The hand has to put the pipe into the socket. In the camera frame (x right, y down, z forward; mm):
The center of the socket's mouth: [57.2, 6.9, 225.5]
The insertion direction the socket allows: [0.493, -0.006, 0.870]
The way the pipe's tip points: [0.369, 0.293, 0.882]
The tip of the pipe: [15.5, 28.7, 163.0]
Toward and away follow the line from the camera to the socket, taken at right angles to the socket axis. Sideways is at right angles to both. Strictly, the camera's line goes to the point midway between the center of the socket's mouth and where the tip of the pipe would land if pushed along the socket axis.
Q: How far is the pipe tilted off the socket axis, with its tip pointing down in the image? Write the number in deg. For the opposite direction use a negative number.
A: 15
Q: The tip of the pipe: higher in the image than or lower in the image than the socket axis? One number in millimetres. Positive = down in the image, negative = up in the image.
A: 19
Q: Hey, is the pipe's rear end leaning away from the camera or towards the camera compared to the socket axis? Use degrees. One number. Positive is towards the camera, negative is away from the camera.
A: 12
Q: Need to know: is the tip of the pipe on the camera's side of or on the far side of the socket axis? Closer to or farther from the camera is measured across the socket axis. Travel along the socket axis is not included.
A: far side
